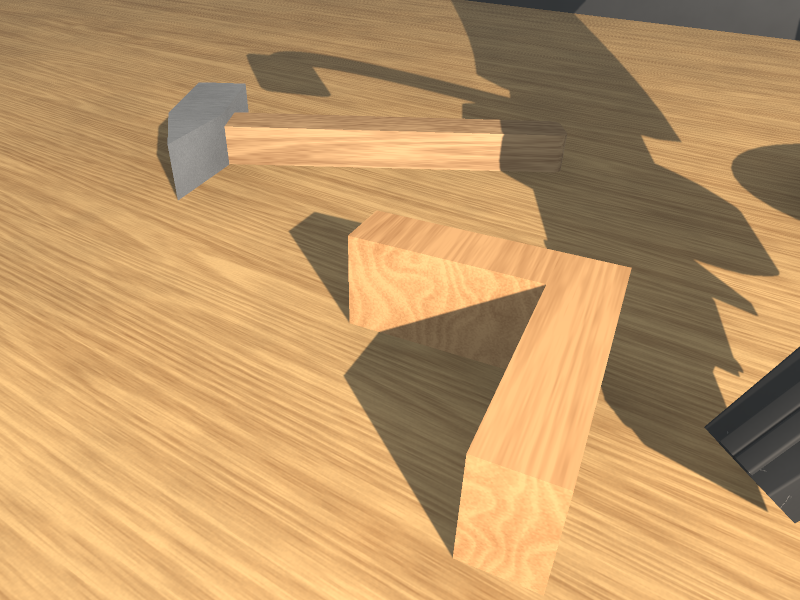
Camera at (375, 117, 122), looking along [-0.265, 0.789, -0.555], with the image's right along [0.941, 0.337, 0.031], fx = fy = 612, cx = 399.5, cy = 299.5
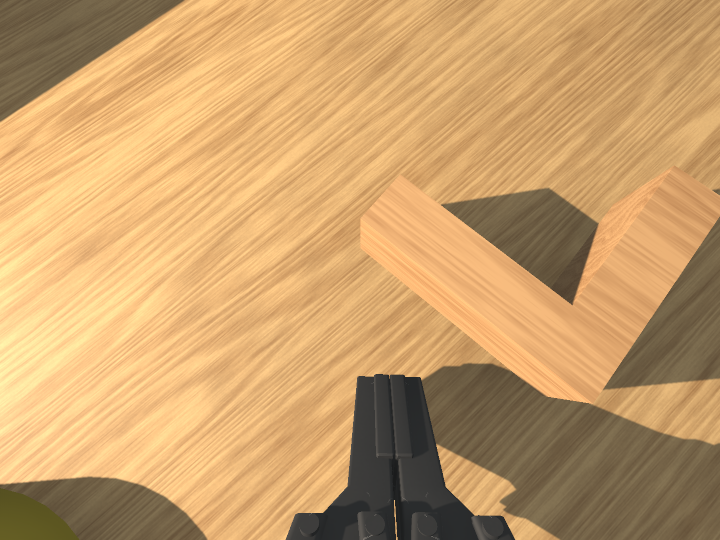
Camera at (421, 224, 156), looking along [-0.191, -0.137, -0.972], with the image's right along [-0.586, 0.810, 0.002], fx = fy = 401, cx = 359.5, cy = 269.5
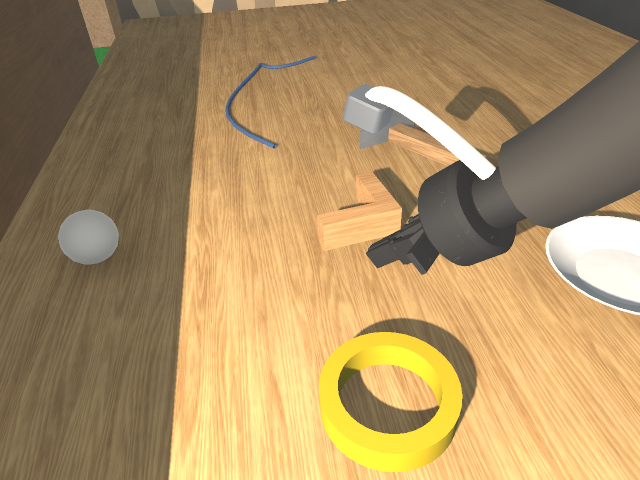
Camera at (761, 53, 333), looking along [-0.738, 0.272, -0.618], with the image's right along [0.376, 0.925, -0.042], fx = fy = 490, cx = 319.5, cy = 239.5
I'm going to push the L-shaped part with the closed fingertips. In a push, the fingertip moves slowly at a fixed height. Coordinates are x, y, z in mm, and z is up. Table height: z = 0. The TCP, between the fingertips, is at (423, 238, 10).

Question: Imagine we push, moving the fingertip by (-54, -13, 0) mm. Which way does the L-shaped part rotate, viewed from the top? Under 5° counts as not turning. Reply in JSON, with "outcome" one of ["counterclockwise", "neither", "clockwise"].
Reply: {"outcome": "clockwise"}

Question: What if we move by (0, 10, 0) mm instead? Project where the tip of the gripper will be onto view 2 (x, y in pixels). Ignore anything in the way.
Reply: (411, 414)

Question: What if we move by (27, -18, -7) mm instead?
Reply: (300, 428)

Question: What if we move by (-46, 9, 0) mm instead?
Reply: (479, 306)
